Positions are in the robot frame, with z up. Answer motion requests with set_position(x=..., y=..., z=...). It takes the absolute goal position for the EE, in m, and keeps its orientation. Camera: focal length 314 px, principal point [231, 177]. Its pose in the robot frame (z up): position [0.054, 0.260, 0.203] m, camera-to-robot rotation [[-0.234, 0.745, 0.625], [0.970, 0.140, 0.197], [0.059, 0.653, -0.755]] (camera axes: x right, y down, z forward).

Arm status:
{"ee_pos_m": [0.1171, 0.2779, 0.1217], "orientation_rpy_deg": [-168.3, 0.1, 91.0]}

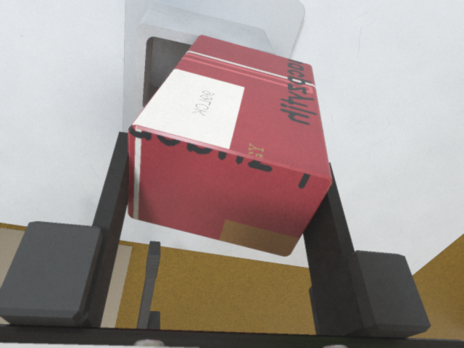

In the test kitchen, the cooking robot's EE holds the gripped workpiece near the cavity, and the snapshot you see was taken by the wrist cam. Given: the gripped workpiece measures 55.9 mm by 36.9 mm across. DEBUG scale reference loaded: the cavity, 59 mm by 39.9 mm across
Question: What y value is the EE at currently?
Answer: 0.2779
